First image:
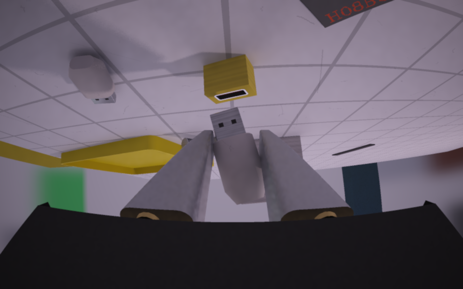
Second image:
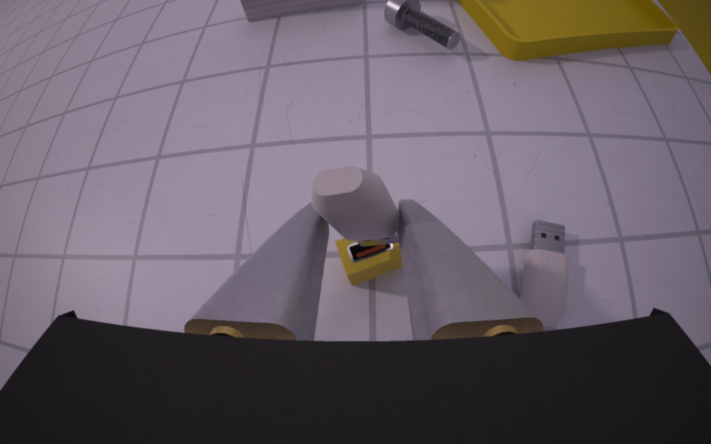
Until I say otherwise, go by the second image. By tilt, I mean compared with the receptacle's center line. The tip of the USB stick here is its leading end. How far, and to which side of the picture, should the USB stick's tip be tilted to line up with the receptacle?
12° to the left
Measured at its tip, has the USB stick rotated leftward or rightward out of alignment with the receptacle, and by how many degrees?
Rightward, 12°
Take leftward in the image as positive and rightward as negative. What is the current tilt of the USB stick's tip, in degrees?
-12°
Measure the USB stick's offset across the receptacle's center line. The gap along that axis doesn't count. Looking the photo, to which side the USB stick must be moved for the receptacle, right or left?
Left
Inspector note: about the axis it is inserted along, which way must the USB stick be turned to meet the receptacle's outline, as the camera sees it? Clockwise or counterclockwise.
counterclockwise
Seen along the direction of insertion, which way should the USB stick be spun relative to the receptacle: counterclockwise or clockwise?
It should be spun counterclockwise.
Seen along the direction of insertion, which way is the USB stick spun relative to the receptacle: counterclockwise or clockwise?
It's spun clockwise.
